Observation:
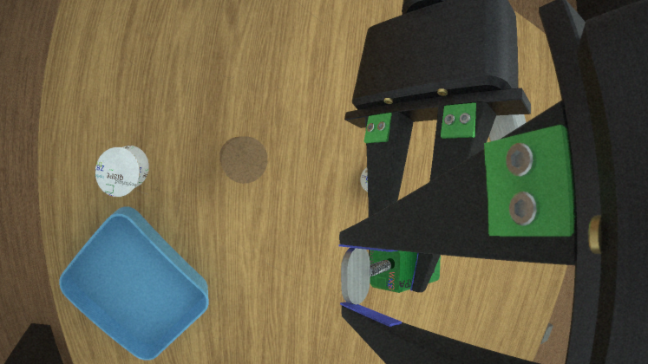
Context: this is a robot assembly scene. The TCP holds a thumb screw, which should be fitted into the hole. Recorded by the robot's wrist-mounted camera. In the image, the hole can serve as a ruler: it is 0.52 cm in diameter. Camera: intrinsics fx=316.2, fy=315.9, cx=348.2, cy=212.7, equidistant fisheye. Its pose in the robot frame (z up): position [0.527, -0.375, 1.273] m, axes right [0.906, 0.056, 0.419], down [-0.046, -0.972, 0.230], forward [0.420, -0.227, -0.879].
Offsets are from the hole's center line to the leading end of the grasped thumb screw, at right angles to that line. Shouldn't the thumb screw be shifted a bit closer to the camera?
No
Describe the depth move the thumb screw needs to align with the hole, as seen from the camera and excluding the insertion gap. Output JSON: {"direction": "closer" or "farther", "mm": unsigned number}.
{"direction": "farther", "mm": 3}
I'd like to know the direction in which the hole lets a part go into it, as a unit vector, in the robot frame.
[0.94, -0.13, -0.31]
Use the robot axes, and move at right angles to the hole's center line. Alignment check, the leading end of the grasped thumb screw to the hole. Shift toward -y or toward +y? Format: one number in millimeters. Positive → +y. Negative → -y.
-1
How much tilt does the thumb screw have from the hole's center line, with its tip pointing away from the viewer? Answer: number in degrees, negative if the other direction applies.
10
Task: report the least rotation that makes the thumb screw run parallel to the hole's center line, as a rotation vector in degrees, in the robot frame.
[-1, -11, 1]
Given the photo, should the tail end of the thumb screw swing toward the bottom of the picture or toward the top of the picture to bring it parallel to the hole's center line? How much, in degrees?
up, 4°
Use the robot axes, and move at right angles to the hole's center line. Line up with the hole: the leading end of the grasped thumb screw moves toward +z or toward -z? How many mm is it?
-z, 2 mm
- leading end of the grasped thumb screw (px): [386, 265]
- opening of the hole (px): [390, 263]
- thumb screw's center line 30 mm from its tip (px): [347, 278]
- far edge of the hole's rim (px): [386, 264]
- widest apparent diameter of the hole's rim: 11 px
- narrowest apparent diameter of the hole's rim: 9 px
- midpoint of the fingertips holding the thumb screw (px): [344, 274]
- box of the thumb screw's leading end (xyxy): [381, 259, 391, 270]
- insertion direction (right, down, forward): [0.72, 0.01, 0.70]
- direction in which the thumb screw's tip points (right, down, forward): [0.57, -0.02, 0.82]
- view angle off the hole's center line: 39°
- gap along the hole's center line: 7 mm
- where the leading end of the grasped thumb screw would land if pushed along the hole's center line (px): [395, 263]
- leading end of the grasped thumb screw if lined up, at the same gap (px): [381, 265]
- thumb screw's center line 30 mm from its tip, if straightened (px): [335, 273]
